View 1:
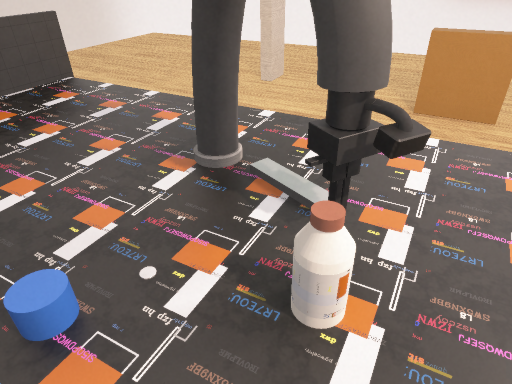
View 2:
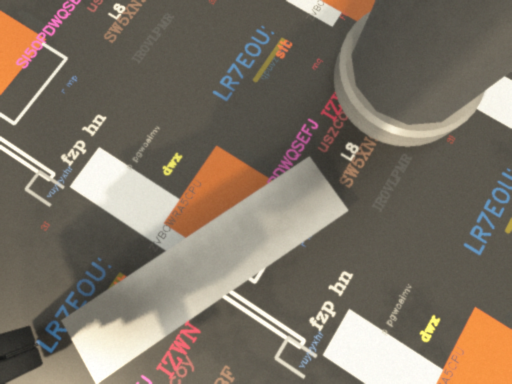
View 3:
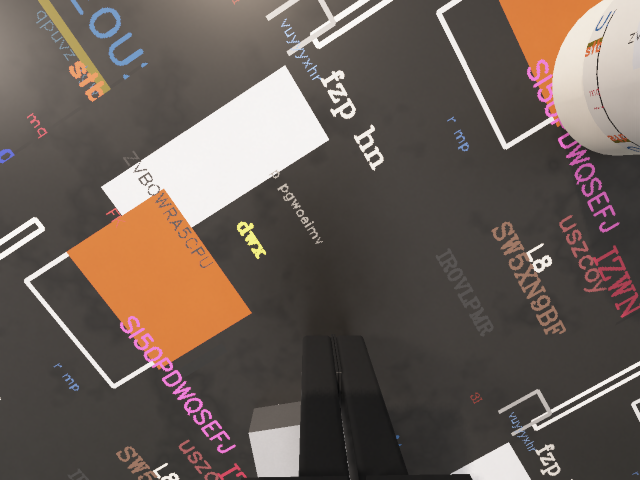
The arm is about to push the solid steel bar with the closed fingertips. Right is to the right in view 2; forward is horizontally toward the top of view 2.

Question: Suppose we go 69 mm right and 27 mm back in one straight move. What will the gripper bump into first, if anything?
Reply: The solid steel bar
